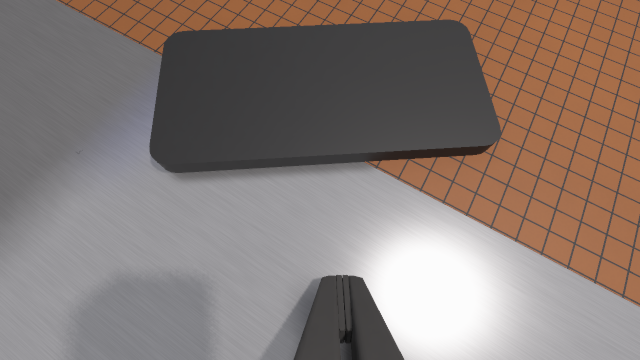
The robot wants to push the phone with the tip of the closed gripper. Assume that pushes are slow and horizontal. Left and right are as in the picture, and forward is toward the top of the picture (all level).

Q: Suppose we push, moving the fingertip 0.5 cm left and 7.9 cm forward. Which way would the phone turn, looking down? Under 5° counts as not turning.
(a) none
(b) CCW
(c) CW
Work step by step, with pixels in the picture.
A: The push goes from (341, 281) to (326, 91).
In the picture, it goes mostly up.
The center of mass is at (323, 90).
The push's line passes through the center of mass.
Pushing up, through the center of mass, slides it with almost no turn.
Answer: a
